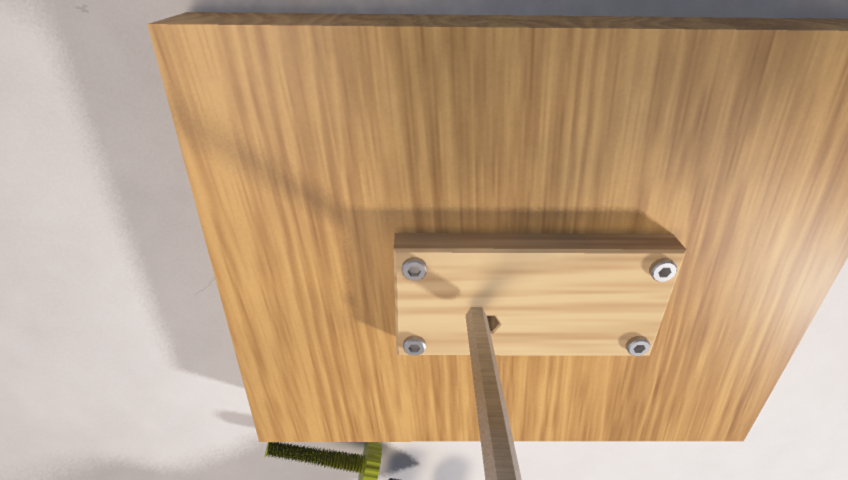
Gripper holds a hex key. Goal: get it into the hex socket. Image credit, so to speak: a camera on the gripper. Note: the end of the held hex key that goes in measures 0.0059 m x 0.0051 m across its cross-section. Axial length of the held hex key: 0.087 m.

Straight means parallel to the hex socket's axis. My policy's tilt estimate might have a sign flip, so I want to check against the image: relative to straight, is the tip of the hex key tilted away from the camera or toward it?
The tip is tilted away from the camera.

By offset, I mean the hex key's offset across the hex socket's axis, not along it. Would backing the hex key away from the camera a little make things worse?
No

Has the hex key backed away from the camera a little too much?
No

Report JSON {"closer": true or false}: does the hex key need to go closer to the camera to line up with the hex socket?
{"closer": false}

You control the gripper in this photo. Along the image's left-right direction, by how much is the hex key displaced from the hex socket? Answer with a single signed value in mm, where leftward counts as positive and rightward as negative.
+3 mm
